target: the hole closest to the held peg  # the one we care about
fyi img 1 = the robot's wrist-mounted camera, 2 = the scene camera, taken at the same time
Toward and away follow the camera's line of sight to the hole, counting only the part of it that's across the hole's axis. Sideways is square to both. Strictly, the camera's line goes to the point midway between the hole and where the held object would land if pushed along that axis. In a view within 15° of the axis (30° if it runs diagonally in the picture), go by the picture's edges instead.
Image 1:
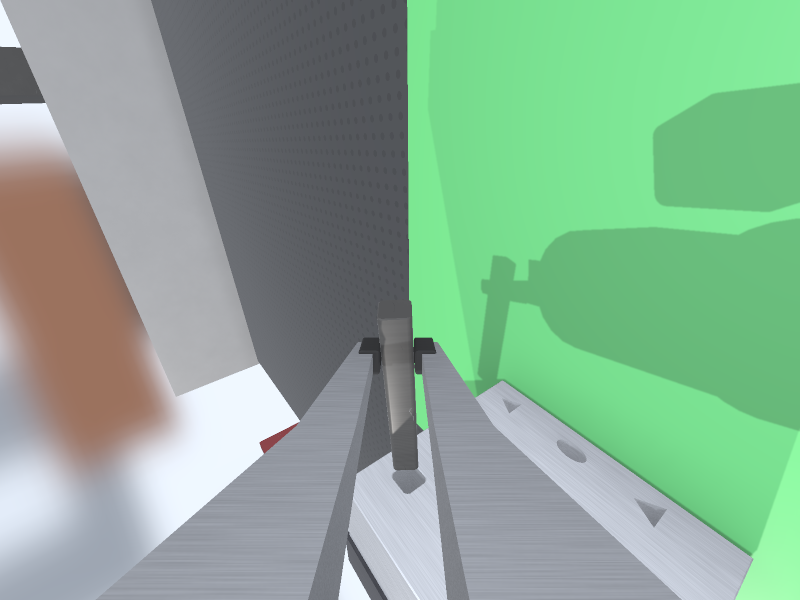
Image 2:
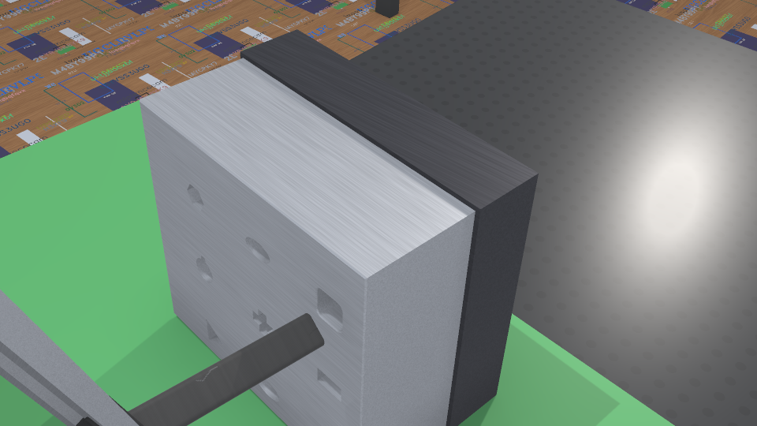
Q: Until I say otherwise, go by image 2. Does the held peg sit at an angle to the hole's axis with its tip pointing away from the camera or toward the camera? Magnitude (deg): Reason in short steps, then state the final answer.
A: Tip at (310, 331)
50 mm back along its center line: (181, 405)
If it were straight, that would be at (182, 412)
The difference has a component of 2.4 px toward the camera
At about 0.93 px/mm, that's 2.4 / 0.93 = 2.6 mm
Its tail end leans asin(2.6 / 50) = 3° that way, so its tip points away from the camera
So: Away, 3°

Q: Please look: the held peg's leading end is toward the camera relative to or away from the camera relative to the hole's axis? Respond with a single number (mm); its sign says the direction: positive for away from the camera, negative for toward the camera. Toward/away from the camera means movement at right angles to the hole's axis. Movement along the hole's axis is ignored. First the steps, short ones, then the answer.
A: Image 2: tip at (310, 331), hole at (328, 310)
Image 1: tip at (405, 458), hole at (408, 477)
Let g be the gap along the axis, d the offset away from image 2's camera, and s the offset downward in image 2
s ≈ 2.7 mm
In image 2 it looks 9.0 mm out along the axis: 0.89 g + 0.45 d = 9.0
In image 1 it looks -1.7 mm across the axis (right is positive): 1.0 d - 0.06 s = -1.7
Solving: g = 10.9 mm, d = -1.5 mm
So: -1.5

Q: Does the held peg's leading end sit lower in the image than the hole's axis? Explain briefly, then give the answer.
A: Tip at (310, 331), hole at (328, 310)
Gap along the axis ≈ 10.9 mm
Pushed straight in, it lands at (334, 316)
Its miss has a component of 7.9 px down in the image
Scale that way ≈ 2.94 px/mm
Offset = 7.9 / 2.94 = 2.7 mm
So: Yes
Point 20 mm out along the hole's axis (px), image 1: (409, 451)
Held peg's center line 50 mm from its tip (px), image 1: (400, 388)
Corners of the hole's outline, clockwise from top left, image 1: (390, 474), (411, 460), (427, 479), (406, 495)
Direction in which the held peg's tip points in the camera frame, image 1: [0.05, 0.82, 0.56]
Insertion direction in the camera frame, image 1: [0.00, 0.85, 0.53]
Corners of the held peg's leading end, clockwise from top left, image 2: (294, 320), (308, 311), (326, 343), (311, 351)
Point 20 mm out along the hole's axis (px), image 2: (282, 339)
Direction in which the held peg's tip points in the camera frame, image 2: [0.73, -0.36, 0.58]
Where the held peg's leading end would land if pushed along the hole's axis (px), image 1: (405, 472)

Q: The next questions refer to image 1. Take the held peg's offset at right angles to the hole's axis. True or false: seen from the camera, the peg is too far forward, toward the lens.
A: False

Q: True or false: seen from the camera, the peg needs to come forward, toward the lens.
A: True
